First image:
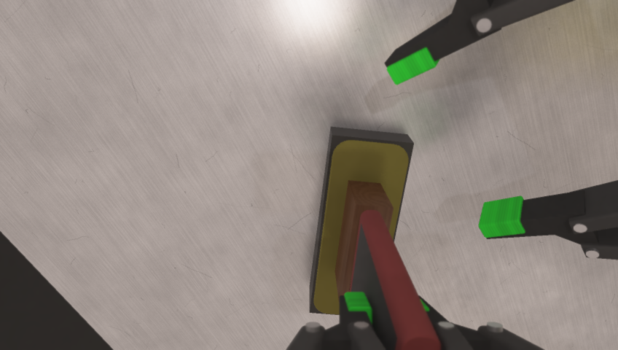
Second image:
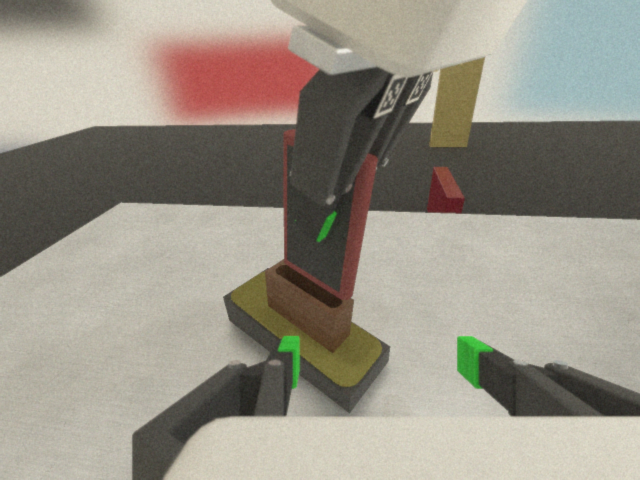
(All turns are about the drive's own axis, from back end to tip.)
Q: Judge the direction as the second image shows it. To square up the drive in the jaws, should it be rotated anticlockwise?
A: yes
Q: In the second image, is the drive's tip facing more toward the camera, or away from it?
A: away
